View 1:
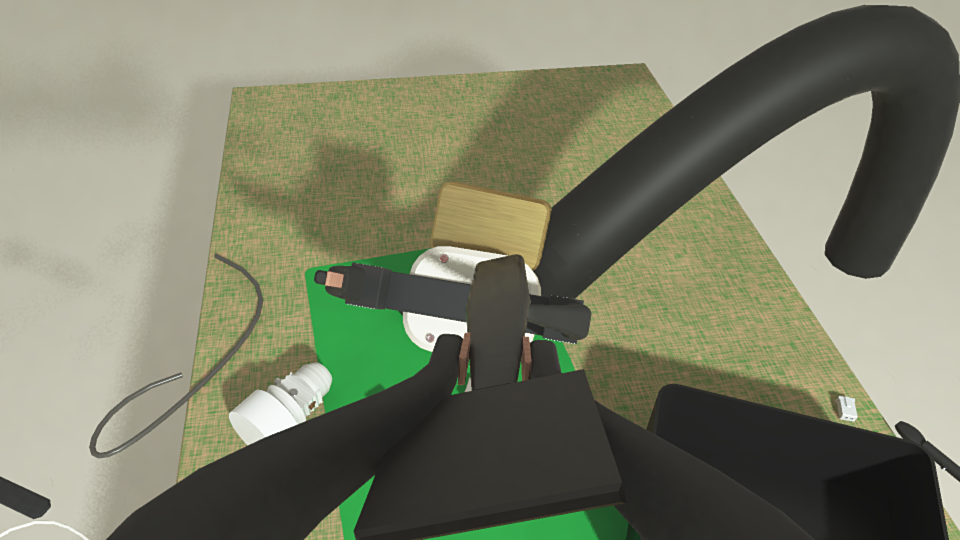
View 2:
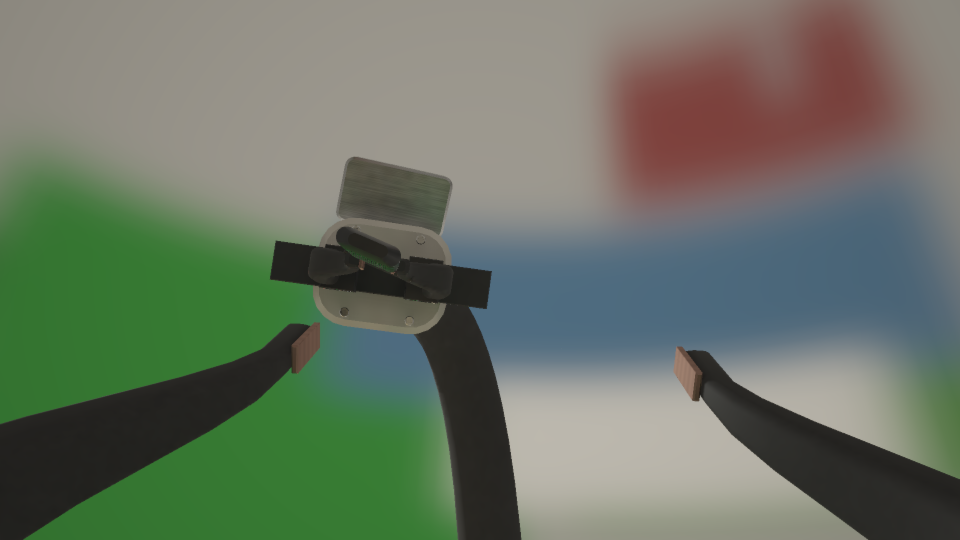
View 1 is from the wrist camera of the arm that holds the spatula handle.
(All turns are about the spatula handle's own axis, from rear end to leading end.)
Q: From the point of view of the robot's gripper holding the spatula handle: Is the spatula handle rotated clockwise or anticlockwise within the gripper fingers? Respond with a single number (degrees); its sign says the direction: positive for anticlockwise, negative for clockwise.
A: 15.5
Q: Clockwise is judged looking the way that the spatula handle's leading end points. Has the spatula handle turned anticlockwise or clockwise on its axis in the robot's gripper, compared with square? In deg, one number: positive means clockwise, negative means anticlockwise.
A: -15.5
